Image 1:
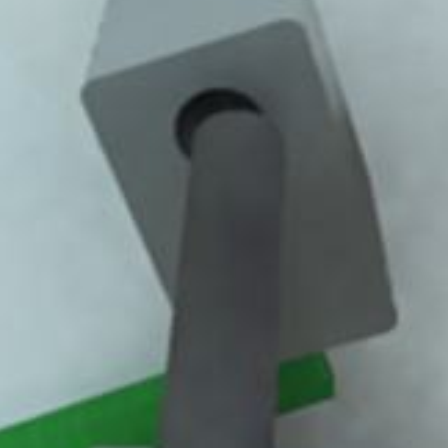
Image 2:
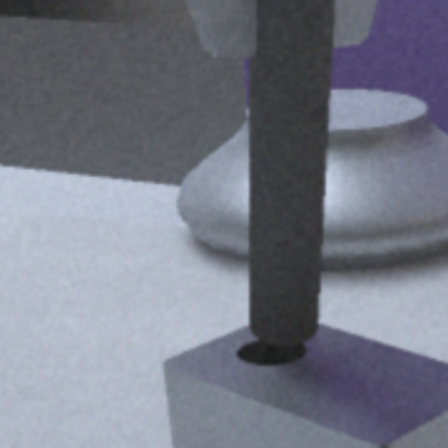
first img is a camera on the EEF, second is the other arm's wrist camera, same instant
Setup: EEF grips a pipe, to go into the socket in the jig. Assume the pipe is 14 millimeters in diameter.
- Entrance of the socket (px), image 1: [220, 130]
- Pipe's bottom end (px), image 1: [239, 146]
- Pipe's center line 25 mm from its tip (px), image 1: [229, 269]
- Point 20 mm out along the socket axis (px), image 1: [218, 191]
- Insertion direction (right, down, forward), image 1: [0.00, -0.52, 0.86]
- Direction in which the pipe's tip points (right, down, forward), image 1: [0.06, -0.73, 0.68]
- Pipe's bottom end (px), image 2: [283, 324]
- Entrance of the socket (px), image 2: [272, 351]
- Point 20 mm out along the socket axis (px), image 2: [265, 256]
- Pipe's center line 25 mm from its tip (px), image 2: [286, 217]
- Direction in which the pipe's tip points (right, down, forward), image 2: [-0.09, 0.72, 0.69]
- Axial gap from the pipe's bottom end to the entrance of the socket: 5.3 mm
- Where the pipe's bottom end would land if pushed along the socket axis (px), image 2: [285, 348]
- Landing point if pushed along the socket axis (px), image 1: [239, 131]

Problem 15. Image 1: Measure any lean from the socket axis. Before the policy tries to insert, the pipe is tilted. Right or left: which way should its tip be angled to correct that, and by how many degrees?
Left, 3 degrees

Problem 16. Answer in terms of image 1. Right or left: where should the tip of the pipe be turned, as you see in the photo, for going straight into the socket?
left

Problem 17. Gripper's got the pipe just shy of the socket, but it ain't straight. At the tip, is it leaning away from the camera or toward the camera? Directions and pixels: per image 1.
Toward

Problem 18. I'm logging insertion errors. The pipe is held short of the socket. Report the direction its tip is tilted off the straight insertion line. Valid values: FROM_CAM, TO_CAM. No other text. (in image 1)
TO_CAM

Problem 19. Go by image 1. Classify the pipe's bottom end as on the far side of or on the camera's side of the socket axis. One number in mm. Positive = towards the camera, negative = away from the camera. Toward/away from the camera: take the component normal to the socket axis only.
-0.2

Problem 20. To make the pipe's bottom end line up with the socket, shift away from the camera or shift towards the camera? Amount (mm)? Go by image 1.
0.2 mm towards

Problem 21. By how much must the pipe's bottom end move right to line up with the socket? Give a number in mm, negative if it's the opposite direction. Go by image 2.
-2.7

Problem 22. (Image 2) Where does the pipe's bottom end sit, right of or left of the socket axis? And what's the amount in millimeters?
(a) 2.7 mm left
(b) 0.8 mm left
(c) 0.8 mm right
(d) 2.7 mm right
d
